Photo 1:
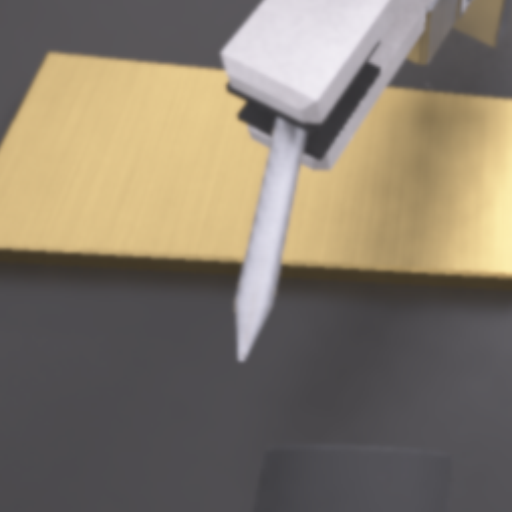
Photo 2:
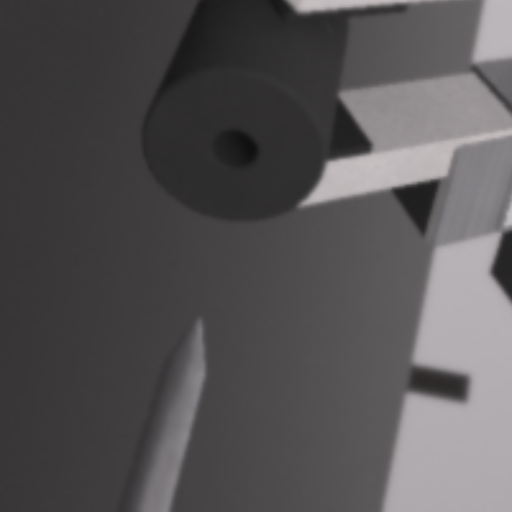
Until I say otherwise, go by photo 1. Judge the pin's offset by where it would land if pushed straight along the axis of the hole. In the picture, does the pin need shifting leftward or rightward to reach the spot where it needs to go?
It needs shifting rightward.

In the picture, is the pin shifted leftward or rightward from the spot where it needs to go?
It's shifted leftward.

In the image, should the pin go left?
No
